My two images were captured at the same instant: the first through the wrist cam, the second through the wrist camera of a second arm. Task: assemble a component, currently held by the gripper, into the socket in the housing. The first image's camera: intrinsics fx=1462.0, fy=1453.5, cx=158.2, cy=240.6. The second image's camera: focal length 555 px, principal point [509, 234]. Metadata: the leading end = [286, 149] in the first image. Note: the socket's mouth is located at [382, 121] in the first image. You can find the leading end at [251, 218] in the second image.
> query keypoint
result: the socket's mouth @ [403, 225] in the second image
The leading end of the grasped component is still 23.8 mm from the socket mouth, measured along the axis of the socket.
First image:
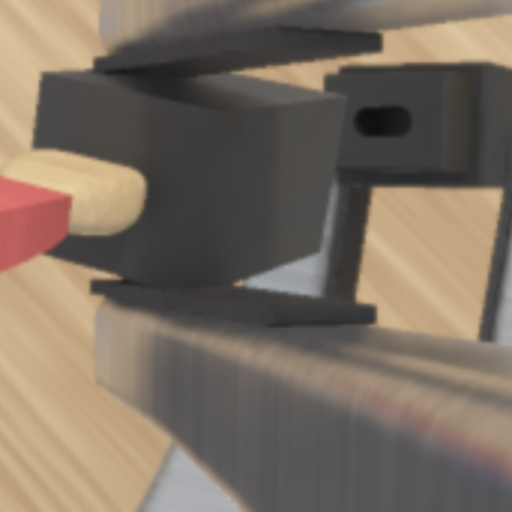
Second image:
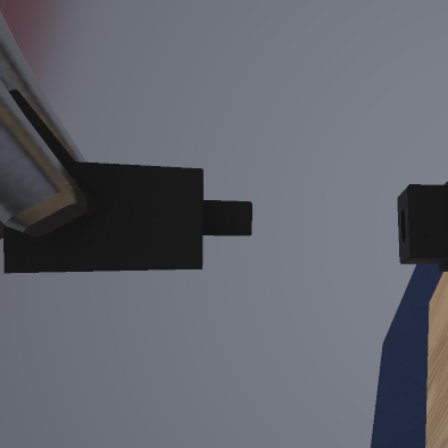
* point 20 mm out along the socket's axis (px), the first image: [299, 110]
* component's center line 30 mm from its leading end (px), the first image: [94, 187]
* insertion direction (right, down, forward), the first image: [0.48, -0.02, 0.87]
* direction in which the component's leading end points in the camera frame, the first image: [0.48, -0.14, 0.86]
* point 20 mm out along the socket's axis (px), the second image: [278, 226]
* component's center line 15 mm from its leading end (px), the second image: [133, 216]
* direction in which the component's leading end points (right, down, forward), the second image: [0.88, 0.01, 0.48]
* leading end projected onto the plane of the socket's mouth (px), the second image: [407, 218]
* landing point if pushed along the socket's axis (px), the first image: [388, 157]

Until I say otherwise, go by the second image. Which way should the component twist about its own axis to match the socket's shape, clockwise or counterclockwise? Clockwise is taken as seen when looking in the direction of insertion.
counterclockwise

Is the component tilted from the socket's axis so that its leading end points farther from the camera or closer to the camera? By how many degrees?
farther, 6°

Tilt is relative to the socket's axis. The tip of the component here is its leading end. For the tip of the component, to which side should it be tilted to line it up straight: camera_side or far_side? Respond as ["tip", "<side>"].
["tip", "camera_side"]

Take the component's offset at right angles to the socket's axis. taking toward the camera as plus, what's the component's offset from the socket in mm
+3 mm

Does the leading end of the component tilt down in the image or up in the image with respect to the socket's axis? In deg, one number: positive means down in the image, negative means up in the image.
+1

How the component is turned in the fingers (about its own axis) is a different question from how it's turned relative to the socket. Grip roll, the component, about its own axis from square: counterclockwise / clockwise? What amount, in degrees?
clockwise, 12°

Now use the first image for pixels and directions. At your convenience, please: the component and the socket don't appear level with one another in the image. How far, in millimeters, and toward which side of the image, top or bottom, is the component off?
Toward the bottom, 3 mm
